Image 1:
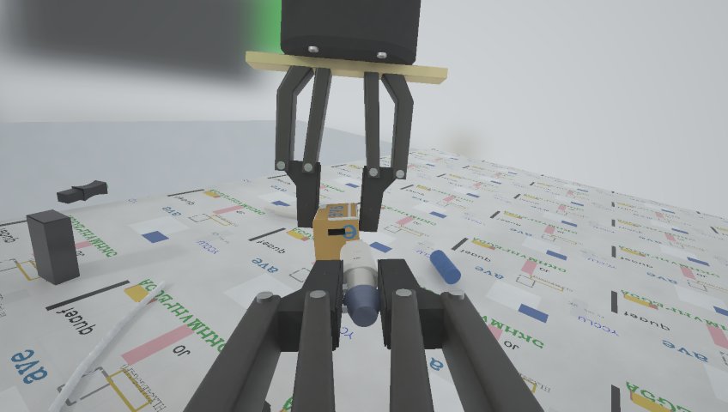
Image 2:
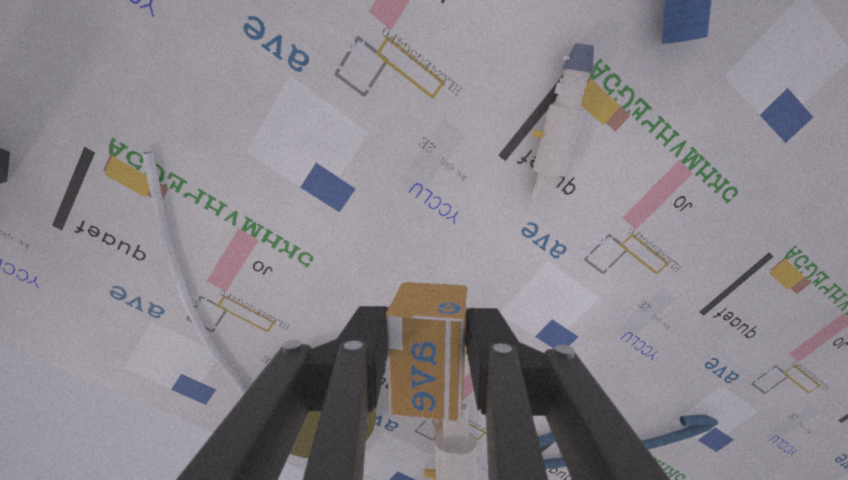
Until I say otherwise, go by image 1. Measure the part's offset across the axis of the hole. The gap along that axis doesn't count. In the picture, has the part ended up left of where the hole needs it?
No
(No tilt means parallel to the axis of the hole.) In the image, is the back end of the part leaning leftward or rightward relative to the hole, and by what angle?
Rightward, 2.0°
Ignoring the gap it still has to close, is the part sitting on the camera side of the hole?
No
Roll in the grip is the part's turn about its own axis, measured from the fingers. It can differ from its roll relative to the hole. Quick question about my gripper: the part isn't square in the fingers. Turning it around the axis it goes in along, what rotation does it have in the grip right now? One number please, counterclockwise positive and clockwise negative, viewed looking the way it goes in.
6.4°
